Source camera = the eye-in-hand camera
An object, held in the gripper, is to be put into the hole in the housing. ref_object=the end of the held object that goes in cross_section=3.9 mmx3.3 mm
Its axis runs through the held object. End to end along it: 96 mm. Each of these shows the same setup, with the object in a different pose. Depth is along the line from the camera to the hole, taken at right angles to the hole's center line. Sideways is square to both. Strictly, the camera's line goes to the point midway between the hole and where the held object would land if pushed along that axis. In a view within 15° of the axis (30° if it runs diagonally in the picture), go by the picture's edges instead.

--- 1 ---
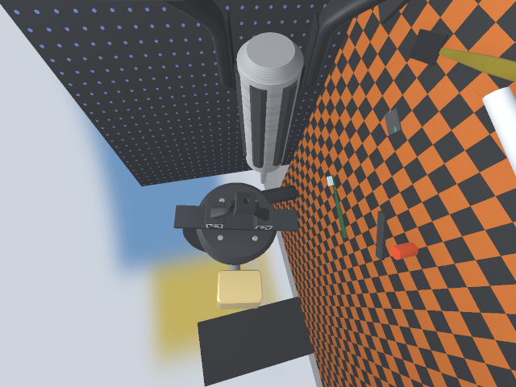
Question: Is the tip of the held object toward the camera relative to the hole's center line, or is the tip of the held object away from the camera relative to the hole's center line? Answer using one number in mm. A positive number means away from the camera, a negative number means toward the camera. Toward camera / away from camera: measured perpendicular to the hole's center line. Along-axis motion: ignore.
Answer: 7.2
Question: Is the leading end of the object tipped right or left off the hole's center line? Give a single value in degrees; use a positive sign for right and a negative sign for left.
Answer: 9
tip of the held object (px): [263, 181]

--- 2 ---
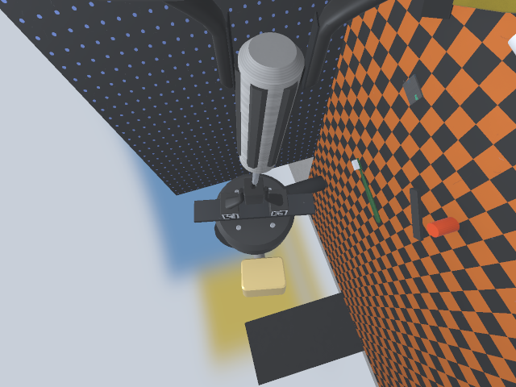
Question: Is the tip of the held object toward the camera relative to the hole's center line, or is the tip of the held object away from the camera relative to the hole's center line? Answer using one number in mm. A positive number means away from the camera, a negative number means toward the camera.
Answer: -8.1
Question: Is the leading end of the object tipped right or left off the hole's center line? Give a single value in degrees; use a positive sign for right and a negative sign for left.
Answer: -4
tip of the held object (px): [254, 182]

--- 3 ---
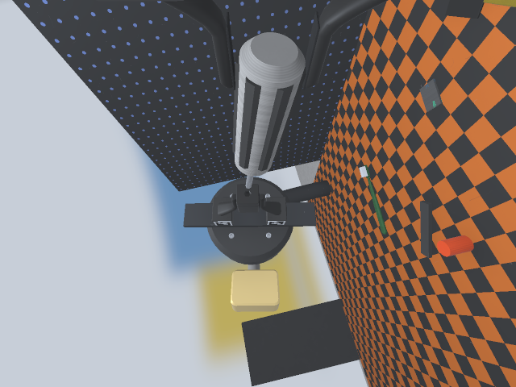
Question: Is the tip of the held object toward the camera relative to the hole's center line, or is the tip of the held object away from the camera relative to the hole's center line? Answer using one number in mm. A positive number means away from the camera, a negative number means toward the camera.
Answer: 1.0
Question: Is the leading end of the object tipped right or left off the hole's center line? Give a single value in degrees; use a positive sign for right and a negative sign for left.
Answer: -7
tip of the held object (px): [248, 186]

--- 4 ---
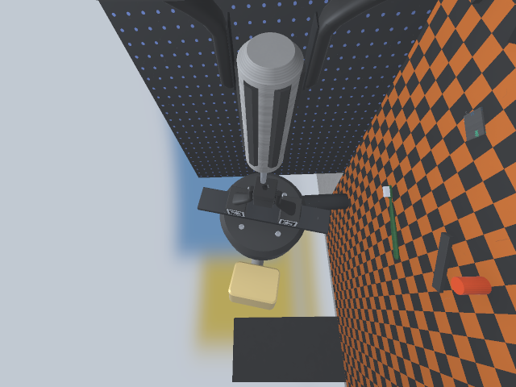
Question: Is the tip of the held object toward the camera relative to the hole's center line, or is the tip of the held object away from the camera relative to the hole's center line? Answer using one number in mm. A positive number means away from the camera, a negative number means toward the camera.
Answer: 0.5
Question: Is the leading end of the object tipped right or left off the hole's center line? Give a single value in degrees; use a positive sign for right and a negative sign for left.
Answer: 0
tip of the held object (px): [263, 181]

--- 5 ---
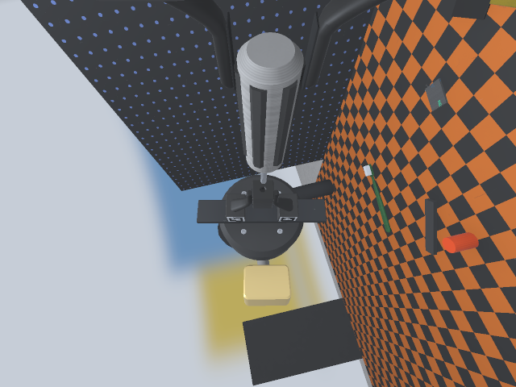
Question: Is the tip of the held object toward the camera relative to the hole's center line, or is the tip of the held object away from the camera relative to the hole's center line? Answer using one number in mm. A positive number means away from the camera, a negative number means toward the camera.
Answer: 0.1
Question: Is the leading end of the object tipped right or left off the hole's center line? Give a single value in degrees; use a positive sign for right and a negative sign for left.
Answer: 0
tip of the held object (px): [263, 181]

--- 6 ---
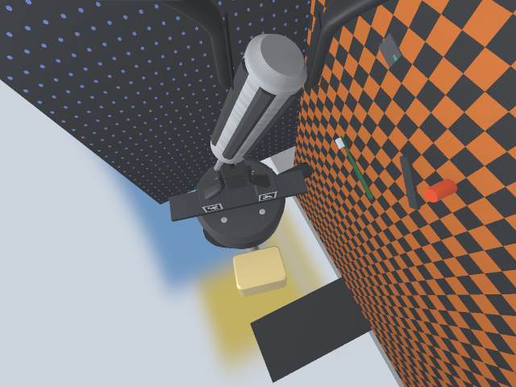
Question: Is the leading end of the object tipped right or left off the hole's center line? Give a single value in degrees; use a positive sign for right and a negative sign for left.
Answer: -18
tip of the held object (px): [216, 168]
